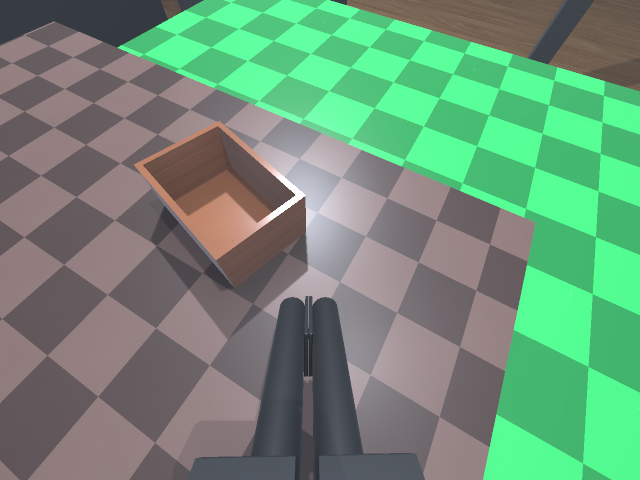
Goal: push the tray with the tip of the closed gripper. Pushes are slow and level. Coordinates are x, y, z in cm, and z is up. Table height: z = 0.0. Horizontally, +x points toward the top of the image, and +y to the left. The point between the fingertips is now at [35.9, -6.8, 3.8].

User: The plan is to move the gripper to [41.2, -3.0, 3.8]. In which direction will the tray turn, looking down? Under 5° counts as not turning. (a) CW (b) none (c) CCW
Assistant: b
